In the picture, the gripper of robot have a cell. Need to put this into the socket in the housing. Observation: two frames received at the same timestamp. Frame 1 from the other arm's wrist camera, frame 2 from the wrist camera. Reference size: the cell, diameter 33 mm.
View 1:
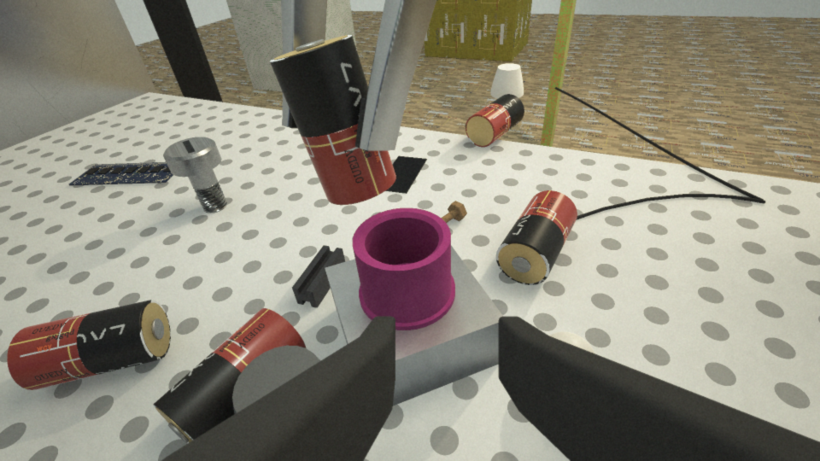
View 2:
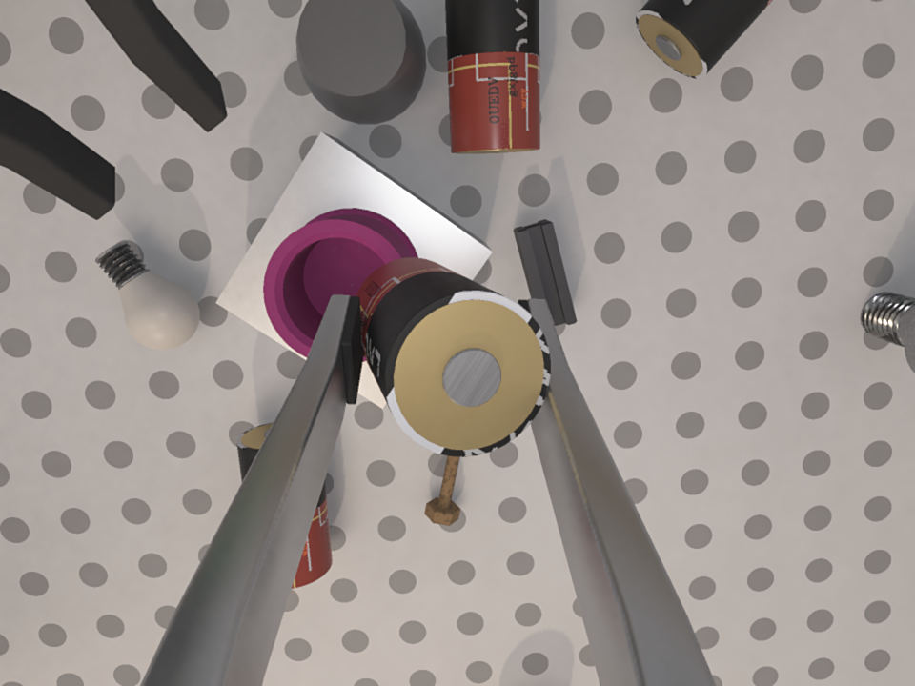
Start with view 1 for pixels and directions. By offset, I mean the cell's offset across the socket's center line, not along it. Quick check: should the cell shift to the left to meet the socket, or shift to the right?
It should shift to the right.
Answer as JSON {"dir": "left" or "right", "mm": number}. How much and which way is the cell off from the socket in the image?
{"dir": "left", "mm": 14.8}
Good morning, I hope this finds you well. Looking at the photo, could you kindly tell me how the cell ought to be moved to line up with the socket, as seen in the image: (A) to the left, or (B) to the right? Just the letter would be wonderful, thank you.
B
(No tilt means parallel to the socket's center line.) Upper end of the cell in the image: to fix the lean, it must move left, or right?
right
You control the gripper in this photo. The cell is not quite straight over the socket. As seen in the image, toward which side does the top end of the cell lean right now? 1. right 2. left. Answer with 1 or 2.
2
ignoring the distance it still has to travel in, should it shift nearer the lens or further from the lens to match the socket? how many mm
nearer the lens, 17.9 mm
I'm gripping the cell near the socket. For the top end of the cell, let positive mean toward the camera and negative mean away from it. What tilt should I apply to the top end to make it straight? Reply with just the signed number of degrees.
9
